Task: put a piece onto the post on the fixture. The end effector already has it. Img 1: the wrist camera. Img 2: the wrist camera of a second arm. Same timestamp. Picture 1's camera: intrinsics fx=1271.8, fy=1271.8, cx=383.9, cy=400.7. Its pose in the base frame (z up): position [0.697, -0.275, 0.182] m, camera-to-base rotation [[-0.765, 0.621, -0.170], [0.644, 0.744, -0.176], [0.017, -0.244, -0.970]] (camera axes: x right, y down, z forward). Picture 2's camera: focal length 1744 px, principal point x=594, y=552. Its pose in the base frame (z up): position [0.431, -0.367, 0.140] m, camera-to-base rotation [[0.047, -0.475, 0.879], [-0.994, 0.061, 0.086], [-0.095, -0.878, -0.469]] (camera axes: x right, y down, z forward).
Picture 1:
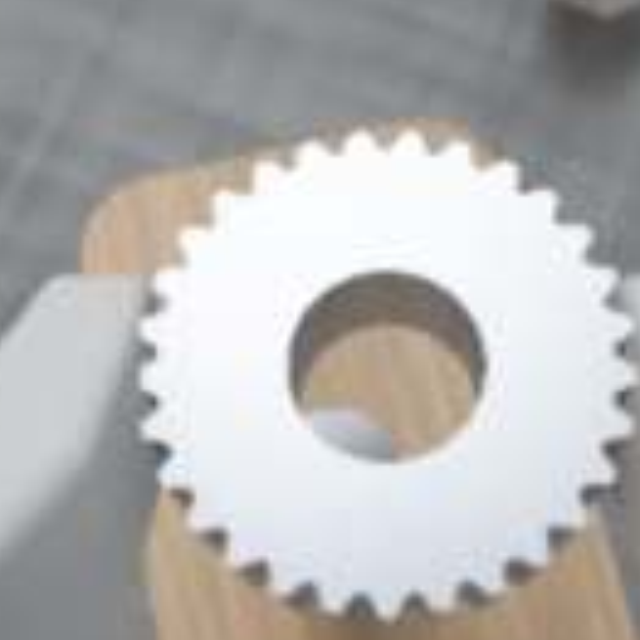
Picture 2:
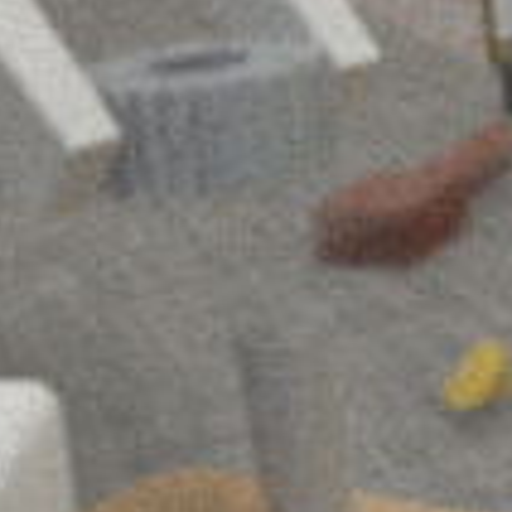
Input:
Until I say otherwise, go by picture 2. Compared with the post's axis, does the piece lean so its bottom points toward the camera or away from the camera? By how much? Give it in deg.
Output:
1 degree toward
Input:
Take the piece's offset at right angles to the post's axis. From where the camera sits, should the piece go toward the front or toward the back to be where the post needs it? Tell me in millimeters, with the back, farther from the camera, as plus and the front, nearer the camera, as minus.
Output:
+3 mm
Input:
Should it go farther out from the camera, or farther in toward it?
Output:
Farther out from the camera, 3 mm.
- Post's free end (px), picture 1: x=335, y=472
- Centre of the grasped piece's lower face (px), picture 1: x=387, y=410
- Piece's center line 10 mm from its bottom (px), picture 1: x=386, y=380
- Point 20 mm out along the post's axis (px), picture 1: x=331, y=430
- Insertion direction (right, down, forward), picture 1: [-0.02, 0.24, 0.97]
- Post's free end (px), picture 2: x=275, y=332
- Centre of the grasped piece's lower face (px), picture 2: x=215, y=165
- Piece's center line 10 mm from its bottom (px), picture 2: x=202, y=96
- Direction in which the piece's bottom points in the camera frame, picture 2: [0.08, 0.89, 0.45]
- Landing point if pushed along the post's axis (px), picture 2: x=250, y=342
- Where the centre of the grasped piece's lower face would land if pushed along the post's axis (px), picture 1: x=382, y=471
